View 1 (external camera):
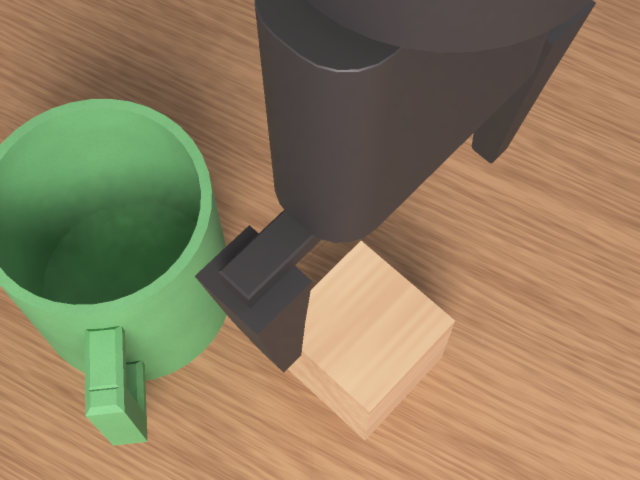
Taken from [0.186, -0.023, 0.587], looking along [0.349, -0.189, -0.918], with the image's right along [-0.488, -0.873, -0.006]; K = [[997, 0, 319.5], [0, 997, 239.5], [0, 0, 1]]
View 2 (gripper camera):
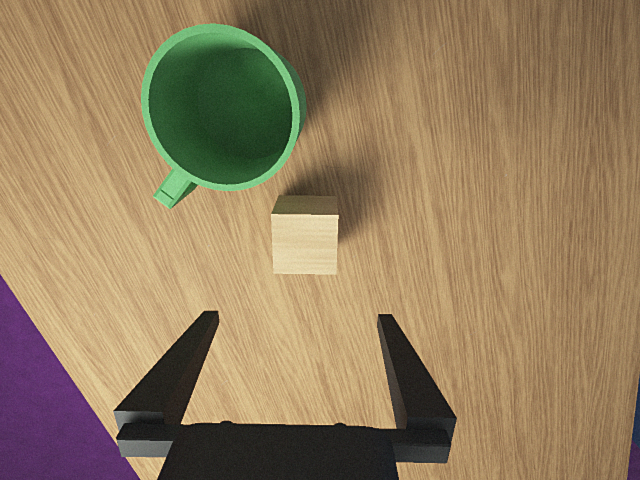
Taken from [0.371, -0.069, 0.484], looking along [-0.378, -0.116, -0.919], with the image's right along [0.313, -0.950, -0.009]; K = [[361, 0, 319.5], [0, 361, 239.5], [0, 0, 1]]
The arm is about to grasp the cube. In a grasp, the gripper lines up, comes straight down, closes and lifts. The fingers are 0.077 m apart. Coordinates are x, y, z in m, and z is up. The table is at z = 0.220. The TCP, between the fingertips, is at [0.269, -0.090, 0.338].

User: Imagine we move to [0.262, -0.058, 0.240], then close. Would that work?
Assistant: No.
